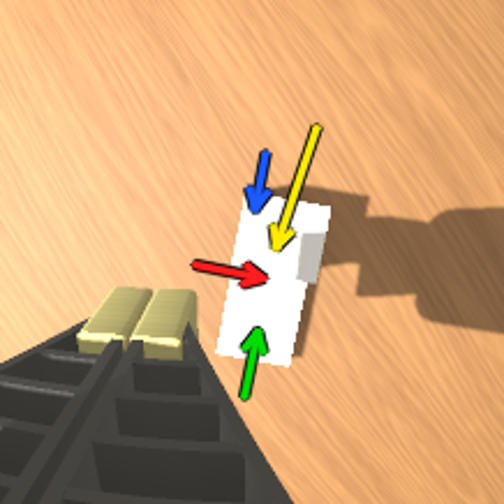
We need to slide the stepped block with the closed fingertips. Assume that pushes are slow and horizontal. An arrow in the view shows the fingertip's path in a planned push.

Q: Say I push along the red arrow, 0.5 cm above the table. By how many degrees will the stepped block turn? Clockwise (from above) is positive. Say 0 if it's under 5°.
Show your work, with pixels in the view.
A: The push goes from (195, 264) to (263, 278).
In the view, it goes mostly right.
The center of mass is at (273, 259).
The push's line passes below the center of mass.
Pushing right, below the center of mass, turns it counterclockwise.
Answer: -26
